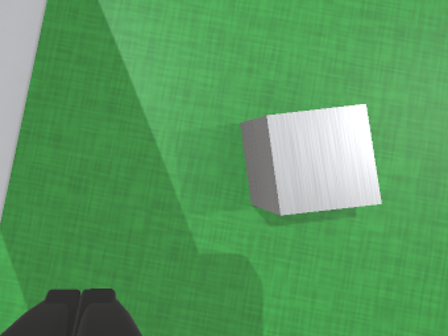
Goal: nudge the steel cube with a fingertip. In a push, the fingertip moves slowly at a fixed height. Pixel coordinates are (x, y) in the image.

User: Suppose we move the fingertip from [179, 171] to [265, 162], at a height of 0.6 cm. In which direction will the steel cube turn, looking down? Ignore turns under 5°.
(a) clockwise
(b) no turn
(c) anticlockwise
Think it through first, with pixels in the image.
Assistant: In the image, it goes mostly right.
The center of mass is at [303, 158]. Projected to the push's height, it's at [290, 158].
The push's line passes through the center of mass.
Pushing right, through the center of mass, slides it with almost no turn.
Answer: b
